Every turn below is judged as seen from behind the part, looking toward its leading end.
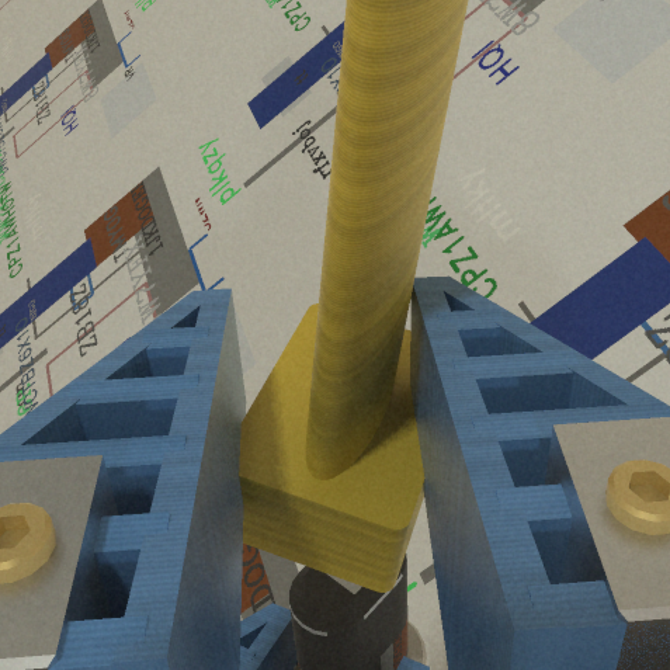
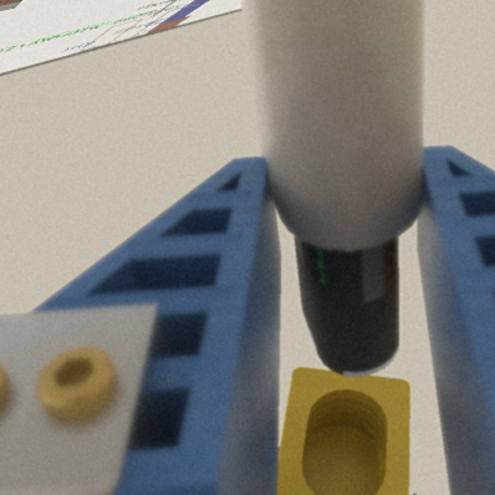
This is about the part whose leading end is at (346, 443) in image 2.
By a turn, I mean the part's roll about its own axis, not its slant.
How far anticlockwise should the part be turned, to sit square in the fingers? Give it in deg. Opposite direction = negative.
23
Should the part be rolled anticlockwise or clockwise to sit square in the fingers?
anticlockwise
